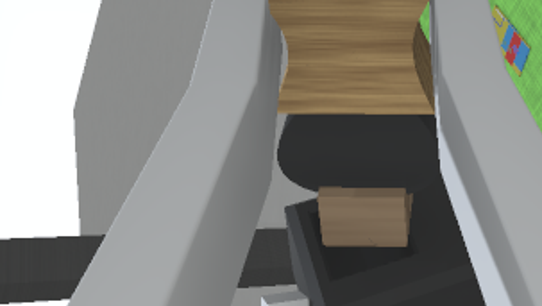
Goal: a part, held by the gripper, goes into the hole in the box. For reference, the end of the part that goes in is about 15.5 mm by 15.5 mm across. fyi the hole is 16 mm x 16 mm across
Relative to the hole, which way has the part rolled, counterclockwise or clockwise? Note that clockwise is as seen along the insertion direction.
Clockwise
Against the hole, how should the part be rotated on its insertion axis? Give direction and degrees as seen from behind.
Anticlockwise 23.3°
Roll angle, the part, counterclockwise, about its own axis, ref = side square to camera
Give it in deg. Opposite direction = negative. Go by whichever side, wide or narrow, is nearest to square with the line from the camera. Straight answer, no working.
-10.3
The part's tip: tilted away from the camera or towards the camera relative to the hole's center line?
Towards
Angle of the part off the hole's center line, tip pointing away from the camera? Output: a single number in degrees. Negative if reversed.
-7.7
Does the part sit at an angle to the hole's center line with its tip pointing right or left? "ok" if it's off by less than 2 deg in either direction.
ok
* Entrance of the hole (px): (362, 230)
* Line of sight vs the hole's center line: 37.2 deg
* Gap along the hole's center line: 0.39 cm
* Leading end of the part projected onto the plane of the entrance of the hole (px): (370, 229)
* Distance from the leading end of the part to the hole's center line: 0.17 cm
